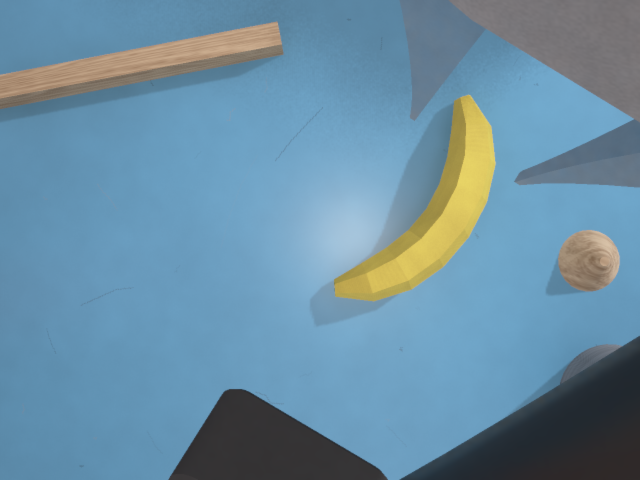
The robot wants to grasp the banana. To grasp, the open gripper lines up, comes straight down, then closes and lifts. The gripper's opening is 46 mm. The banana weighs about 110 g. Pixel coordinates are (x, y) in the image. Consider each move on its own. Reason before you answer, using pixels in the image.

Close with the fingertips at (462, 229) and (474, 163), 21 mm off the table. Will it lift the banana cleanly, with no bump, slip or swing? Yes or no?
Way in: a finger hits the banana at (462, 228).
Answer: No

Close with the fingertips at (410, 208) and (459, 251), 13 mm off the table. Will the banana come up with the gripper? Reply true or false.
Way in: clear.
The fingers overlap it by 18 mm from their tips.
Width at the pads: 34 mm
Once gripped, the pads press on it head-on.
Weight: about 110 g
Center of mass: (436, 215), 13 mm horizontally from the middle of where it's gripped
The pads can hold that.
Answer: true

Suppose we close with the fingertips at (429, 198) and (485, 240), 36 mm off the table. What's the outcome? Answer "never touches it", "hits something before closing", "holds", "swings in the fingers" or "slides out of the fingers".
Way in: clear.
Between the pads: nothing. They close 5 mm short of it.
Answer: never touches it
